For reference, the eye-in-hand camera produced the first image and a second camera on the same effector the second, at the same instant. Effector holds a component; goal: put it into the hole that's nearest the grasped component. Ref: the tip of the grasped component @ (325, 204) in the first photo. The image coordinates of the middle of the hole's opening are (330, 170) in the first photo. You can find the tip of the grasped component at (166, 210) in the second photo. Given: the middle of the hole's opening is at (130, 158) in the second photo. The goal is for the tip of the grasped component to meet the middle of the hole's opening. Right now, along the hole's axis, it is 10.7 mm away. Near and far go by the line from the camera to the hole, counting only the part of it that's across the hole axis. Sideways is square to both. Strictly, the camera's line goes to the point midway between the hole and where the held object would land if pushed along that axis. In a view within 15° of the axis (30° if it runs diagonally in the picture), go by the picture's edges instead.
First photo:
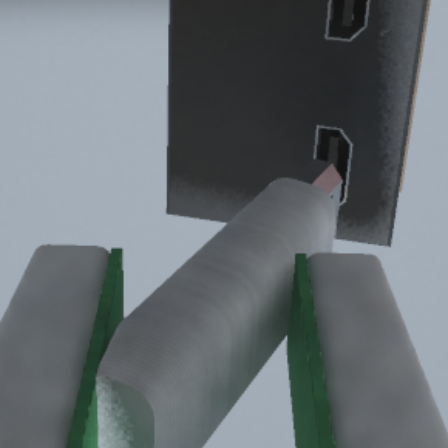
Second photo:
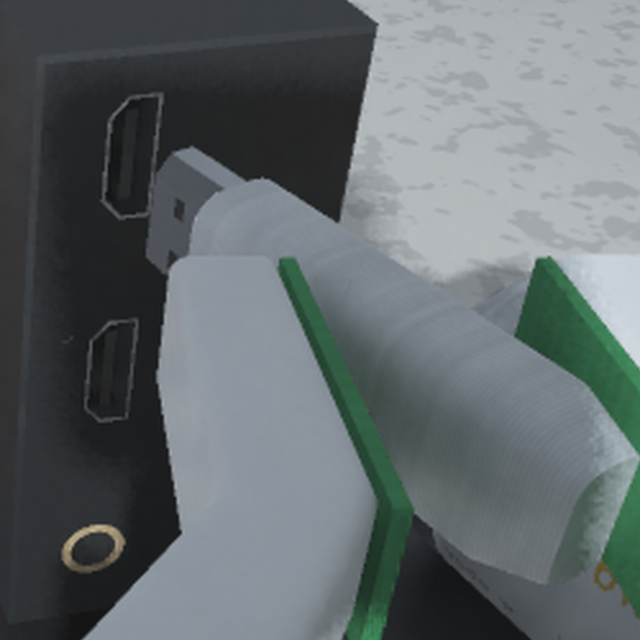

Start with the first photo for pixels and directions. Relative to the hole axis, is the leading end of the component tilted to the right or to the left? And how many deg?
Right, 17.7°

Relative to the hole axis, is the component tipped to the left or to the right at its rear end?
Left

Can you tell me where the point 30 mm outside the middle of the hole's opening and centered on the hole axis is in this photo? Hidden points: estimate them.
(310, 285)

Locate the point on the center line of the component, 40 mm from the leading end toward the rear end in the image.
(177, 368)

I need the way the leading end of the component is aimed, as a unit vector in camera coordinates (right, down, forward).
[0.47, -0.32, 0.82]

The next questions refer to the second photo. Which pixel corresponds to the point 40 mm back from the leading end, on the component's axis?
(486, 444)

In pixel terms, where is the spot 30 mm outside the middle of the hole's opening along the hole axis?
(246, 315)

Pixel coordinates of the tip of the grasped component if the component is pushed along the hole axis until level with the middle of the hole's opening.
(130, 160)

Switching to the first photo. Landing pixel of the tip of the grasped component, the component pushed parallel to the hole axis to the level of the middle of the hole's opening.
(331, 169)
